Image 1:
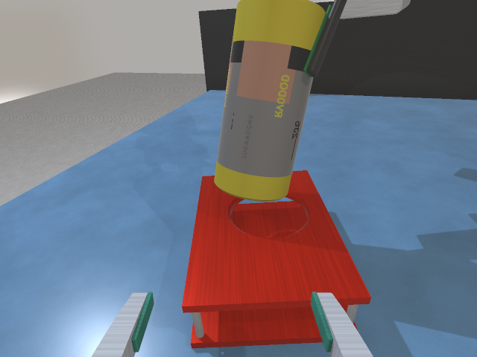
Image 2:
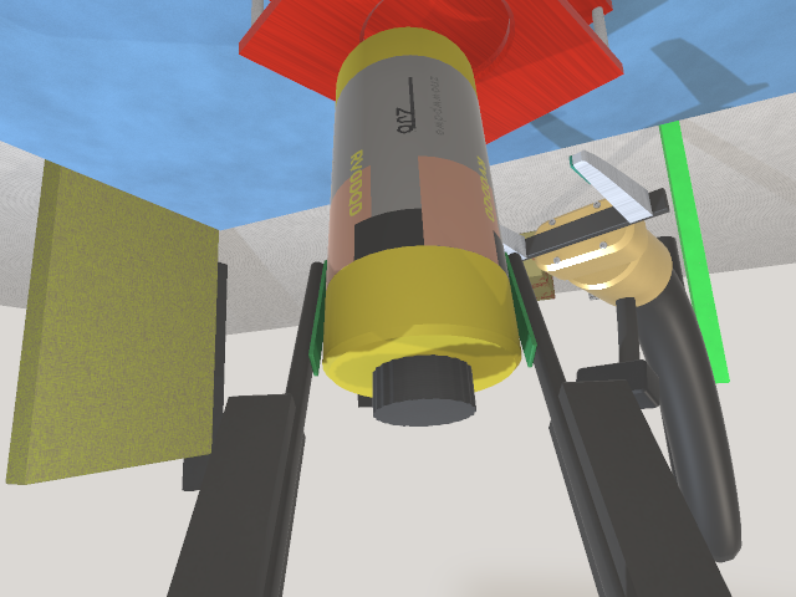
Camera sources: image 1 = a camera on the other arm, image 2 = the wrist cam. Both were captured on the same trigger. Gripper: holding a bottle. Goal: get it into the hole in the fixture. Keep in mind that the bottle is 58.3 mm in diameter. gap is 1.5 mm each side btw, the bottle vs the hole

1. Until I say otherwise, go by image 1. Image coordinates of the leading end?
(250, 187)
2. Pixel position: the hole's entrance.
(268, 209)
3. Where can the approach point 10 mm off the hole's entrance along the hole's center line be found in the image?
(268, 199)
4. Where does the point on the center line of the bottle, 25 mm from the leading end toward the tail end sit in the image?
(255, 156)
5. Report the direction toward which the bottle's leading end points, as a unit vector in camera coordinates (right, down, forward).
[-0.14, 0.94, 0.30]
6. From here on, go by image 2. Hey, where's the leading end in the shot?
(405, 92)
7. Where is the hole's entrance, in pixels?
(436, 45)
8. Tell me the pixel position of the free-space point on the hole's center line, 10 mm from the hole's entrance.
(437, 65)
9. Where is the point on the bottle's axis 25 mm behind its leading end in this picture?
(407, 133)
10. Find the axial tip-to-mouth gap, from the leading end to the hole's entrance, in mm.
18.1
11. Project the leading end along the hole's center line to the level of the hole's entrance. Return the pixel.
(403, 55)
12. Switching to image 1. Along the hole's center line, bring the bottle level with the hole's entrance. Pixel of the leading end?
(251, 205)
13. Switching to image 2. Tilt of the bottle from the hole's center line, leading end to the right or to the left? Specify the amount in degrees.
1 degree left
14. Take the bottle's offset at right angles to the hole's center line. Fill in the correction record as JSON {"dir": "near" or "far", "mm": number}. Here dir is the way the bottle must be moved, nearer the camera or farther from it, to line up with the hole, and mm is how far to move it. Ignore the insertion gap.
{"dir": "near", "mm": 3.9}
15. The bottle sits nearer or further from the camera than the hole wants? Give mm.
Further, 3.9 mm.
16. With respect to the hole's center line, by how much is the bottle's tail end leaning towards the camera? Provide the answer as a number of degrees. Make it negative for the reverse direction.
17
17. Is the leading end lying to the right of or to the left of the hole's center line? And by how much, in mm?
14.4 mm left
